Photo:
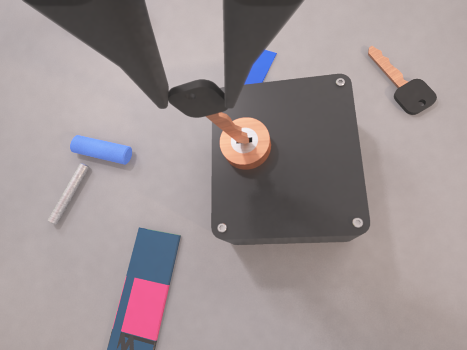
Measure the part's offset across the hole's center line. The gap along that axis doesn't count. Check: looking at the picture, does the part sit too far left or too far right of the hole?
Too far right

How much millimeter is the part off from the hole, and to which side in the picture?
1.0 mm to the right

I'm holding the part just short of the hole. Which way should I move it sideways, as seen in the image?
Left.

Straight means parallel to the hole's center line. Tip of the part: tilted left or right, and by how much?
Right by 14.6°

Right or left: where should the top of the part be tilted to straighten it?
right

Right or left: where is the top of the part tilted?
left

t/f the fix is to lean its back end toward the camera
true

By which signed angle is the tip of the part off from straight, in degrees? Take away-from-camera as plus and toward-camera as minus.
-6.3°

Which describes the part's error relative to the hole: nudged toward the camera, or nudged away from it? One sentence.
It's nudged toward the camera.

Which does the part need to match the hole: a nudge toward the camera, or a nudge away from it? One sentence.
It needs a nudge away from the camera.

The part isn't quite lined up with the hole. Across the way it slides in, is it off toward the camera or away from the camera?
toward
